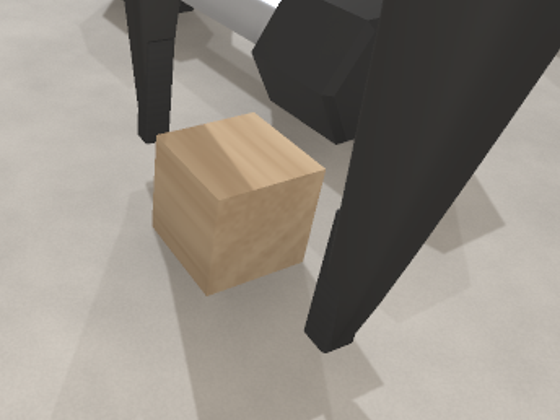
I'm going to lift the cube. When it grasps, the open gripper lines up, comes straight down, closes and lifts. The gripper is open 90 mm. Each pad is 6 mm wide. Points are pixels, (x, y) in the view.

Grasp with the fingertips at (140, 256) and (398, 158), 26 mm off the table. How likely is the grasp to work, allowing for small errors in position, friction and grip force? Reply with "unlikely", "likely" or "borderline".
borderline
